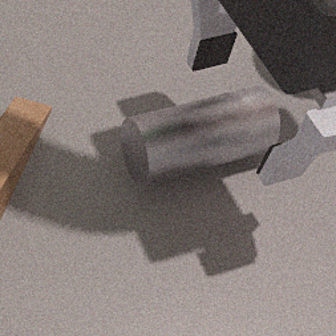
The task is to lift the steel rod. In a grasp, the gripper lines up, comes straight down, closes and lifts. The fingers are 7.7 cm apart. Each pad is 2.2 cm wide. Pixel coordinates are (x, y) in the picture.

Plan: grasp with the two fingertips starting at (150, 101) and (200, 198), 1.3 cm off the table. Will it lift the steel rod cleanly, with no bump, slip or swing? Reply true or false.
true
